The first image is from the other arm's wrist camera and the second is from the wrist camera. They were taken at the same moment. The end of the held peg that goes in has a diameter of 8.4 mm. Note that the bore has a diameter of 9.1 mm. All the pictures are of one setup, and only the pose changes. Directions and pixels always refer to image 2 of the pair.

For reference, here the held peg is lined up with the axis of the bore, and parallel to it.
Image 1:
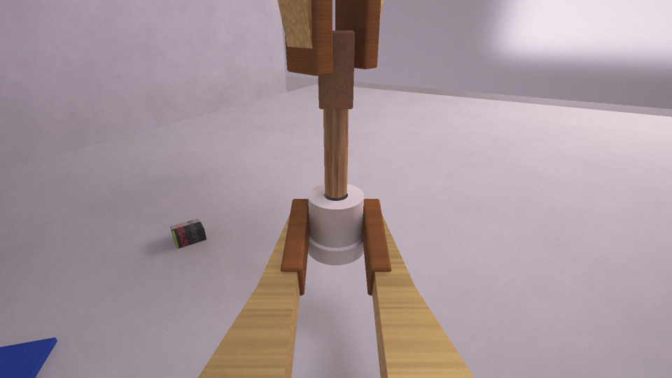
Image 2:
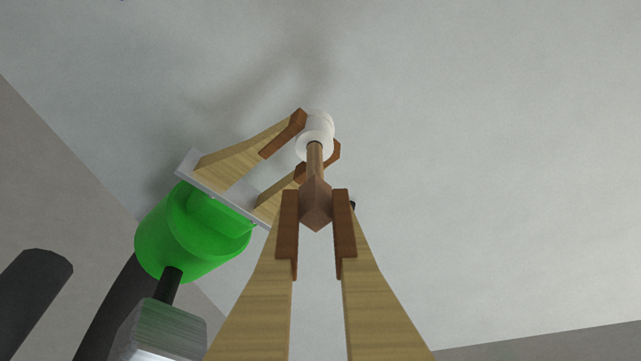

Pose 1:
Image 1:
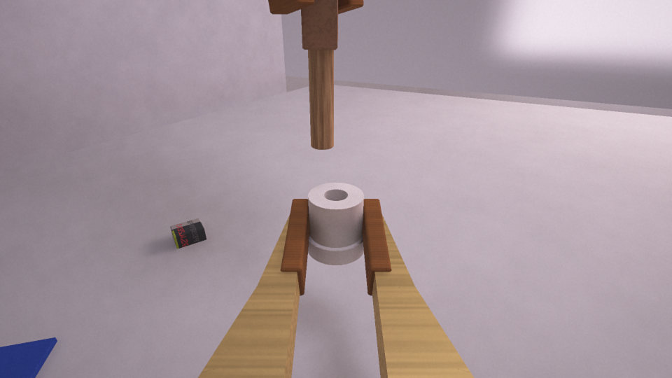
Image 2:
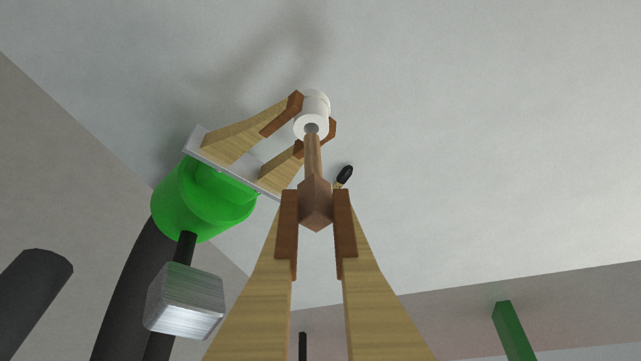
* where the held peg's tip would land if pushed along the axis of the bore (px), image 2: (311, 118)

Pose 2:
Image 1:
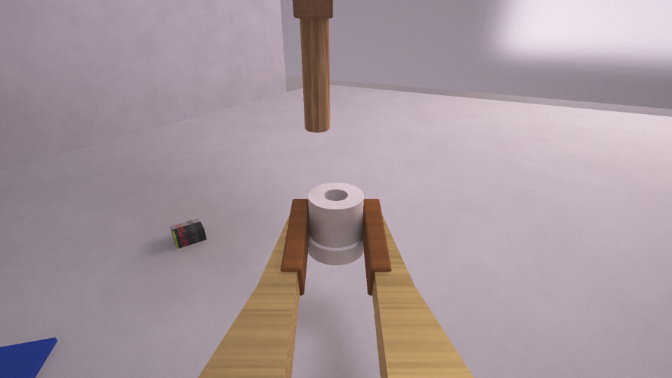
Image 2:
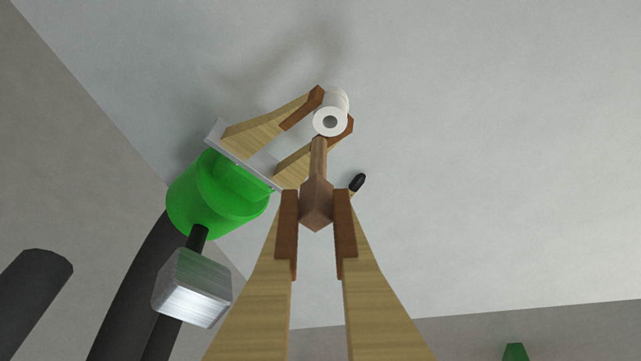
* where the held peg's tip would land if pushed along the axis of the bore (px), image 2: (320, 117)

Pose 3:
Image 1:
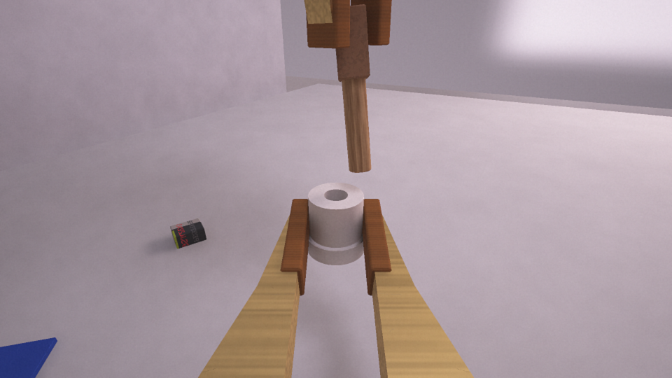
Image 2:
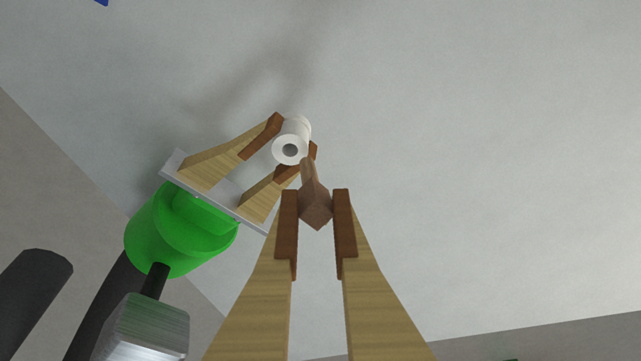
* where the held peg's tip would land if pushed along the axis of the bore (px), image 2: (306, 155)
